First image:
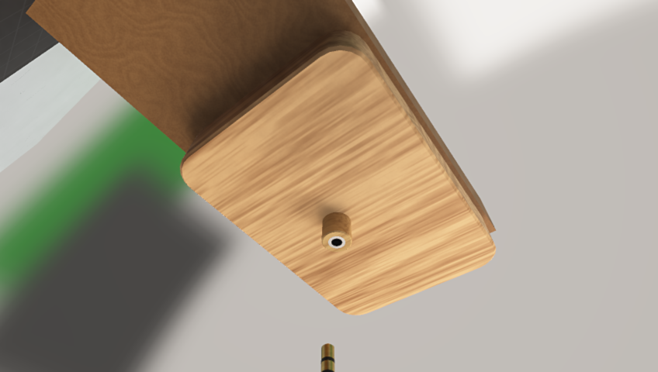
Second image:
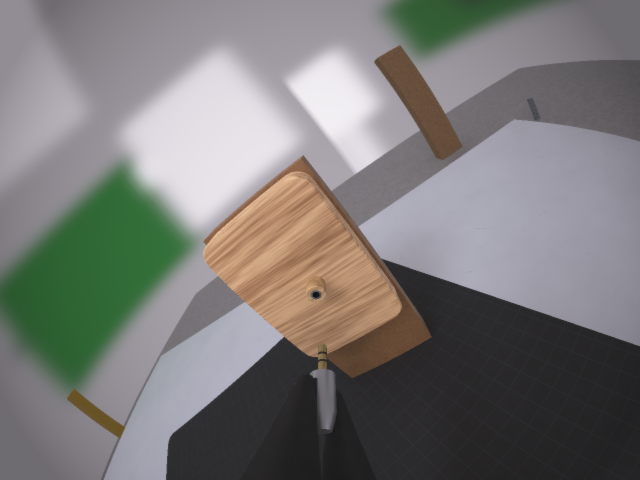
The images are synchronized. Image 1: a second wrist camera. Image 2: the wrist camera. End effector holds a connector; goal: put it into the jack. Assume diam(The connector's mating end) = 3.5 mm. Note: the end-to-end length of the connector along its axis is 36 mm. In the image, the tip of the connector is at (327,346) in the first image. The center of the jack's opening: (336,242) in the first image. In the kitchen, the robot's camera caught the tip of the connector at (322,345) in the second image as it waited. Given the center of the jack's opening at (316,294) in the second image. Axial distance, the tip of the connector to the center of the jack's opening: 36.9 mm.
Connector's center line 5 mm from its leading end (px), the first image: (327,363)
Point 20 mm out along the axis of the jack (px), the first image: (336,290)
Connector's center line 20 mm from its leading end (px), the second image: (322,389)
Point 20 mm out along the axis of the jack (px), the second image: (316,320)
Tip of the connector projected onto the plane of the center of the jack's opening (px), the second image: (320,292)
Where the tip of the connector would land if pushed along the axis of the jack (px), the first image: (330,245)
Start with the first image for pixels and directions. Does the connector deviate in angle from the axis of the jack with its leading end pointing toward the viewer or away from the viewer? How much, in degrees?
6 deg away
